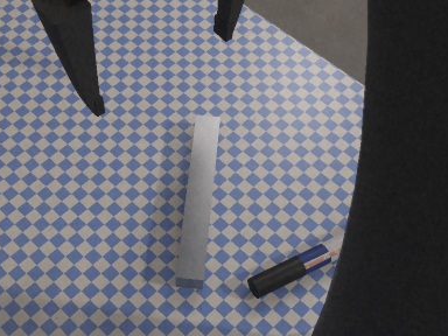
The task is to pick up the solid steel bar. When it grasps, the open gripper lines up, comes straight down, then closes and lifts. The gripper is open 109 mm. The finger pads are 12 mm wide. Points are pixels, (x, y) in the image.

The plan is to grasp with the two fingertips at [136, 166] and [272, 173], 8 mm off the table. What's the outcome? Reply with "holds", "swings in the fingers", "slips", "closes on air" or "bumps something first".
holds
